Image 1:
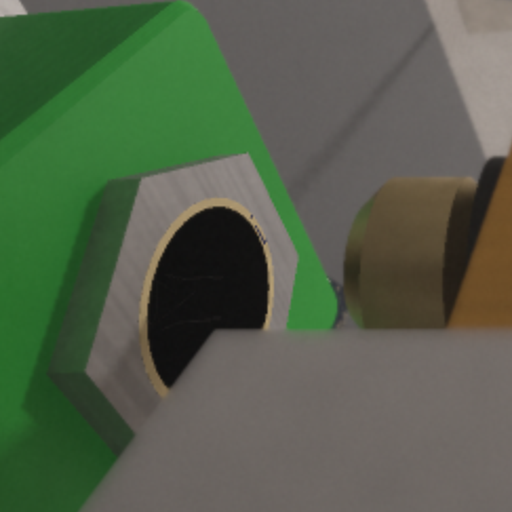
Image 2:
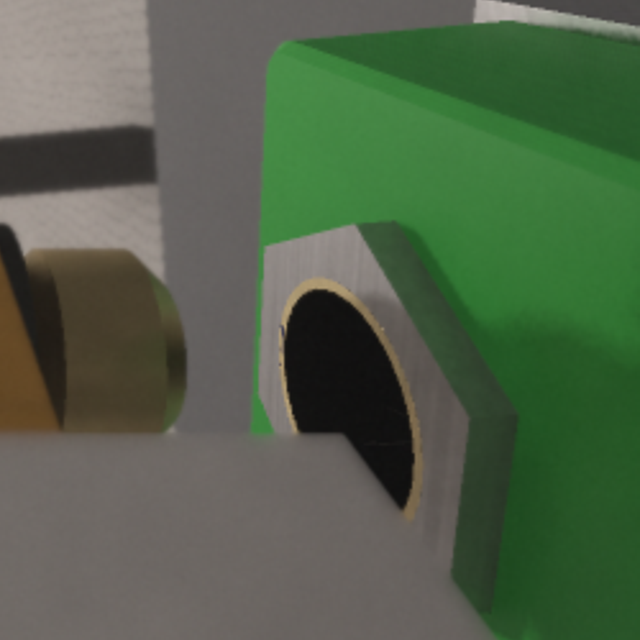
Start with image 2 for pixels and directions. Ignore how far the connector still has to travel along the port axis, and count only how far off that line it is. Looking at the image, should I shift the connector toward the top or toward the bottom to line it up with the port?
Shift it toward the bottom of the image.

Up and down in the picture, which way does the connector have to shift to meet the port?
Down

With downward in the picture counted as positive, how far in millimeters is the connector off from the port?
-6 mm

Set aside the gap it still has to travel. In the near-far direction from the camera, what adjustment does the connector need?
Move it nearer the camera.

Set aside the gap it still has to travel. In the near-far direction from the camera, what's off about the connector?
It's too far from the camera.

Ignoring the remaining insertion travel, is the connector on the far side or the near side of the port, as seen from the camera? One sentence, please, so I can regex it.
It is on the far side.

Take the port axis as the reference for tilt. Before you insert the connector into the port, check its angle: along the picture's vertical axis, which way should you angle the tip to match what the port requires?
Up

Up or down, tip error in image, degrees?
Down 4.4°

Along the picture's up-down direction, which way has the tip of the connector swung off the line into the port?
Downward

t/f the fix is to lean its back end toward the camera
false

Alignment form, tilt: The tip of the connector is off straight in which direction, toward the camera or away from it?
The tip is off straight by 3.2° away from the camera.

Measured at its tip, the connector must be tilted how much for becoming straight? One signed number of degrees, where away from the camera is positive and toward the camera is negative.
-3.2°
